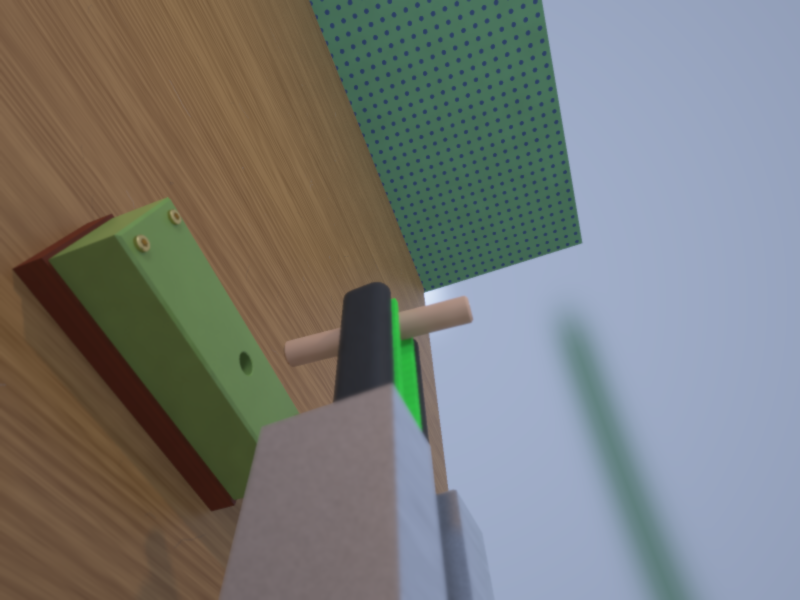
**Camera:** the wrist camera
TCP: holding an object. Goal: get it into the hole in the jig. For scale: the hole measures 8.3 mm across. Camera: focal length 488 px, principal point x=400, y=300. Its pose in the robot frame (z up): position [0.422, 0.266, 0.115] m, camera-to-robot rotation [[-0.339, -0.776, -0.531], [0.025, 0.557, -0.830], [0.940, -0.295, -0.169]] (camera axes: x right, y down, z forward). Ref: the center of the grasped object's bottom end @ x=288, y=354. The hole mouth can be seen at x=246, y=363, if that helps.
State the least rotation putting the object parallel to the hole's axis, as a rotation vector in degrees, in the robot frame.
[0, 3, 0]
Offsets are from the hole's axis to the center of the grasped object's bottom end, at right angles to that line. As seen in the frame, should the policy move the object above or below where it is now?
Above
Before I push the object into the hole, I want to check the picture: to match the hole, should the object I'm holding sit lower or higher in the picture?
higher
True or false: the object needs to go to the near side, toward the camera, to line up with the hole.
False
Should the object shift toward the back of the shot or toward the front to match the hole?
Toward the back
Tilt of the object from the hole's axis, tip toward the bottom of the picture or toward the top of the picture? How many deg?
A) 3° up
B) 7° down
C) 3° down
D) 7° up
A
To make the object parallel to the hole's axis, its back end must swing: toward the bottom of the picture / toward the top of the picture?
up
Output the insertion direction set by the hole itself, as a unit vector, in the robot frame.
[0.00, 0.00, -1.00]
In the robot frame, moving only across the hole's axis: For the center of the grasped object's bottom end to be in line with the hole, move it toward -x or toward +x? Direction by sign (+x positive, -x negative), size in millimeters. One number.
-11
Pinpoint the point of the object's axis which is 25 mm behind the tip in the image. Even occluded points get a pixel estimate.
x=369, y=334
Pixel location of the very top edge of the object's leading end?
x=285, y=344
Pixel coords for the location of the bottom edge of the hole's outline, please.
x=250, y=375
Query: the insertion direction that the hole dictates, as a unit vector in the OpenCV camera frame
[-0.94, 0.30, 0.17]
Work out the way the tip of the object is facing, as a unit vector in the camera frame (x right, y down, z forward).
[-0.96, 0.25, 0.15]
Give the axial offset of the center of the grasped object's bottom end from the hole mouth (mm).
25
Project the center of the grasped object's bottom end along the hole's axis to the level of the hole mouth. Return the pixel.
x=214, y=377
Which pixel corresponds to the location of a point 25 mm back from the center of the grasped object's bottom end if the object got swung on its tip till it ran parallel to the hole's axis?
x=368, y=330
